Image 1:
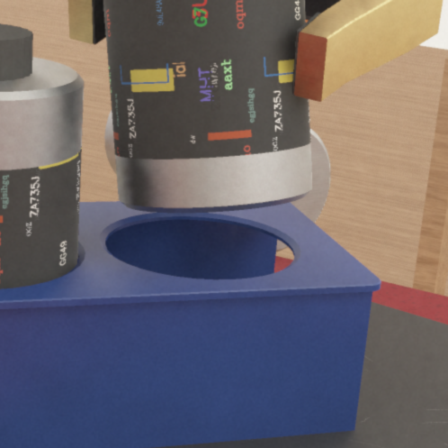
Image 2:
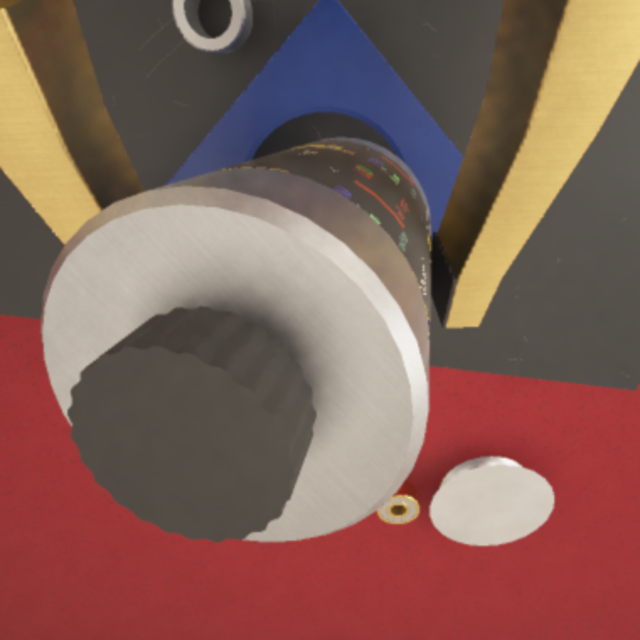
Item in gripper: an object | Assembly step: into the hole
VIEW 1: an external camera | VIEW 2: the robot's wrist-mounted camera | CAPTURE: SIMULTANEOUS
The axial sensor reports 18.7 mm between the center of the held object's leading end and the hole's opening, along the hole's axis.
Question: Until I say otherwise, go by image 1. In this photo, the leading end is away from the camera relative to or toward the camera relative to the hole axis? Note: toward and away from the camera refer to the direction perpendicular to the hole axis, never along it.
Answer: Toward
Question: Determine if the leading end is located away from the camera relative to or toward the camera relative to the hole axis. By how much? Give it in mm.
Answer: 8.3 mm toward
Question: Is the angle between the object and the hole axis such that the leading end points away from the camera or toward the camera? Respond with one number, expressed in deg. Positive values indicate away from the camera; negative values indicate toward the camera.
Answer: -9
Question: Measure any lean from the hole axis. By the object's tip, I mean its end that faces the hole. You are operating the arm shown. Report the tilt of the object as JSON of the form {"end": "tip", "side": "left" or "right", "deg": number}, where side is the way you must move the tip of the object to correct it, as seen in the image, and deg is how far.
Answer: {"end": "tip", "side": "left", "deg": 8}
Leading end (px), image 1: [215, 198]
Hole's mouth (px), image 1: [200, 242]
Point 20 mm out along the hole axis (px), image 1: [204, 186]
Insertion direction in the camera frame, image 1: [-0.07, 0.93, 0.35]
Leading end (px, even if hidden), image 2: [342, 229]
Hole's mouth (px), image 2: [324, 200]
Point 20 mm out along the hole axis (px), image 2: [323, 214]
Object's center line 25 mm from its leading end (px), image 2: [329, 247]
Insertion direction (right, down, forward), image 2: [0.03, -0.49, 0.87]
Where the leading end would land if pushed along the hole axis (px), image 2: [342, 214]
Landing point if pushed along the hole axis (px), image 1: [211, 252]
